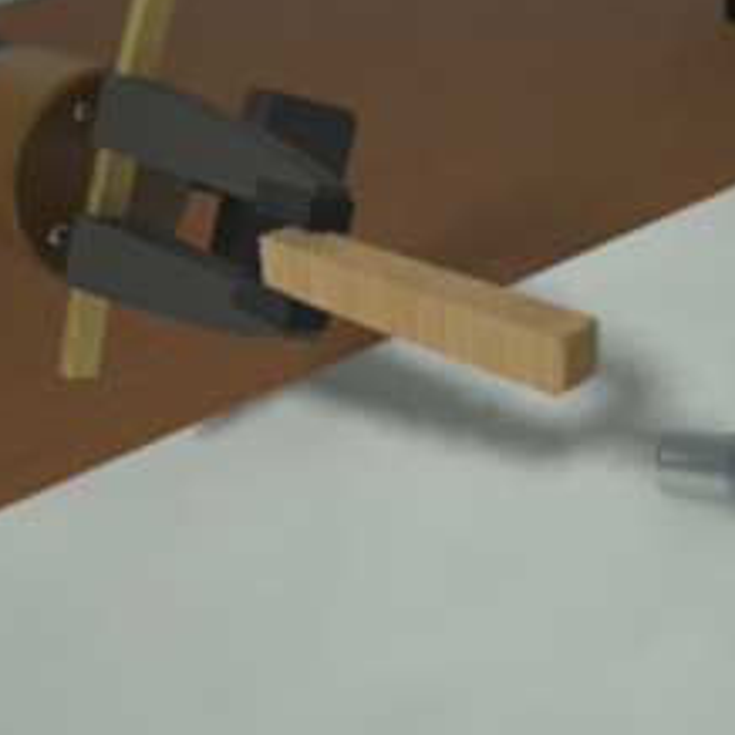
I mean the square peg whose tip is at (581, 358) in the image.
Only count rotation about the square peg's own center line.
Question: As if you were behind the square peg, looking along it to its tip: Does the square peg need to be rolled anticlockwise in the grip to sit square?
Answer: yes

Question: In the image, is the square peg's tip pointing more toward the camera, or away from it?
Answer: toward

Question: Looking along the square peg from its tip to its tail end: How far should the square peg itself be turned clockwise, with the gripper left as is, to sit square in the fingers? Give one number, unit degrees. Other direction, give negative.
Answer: 21
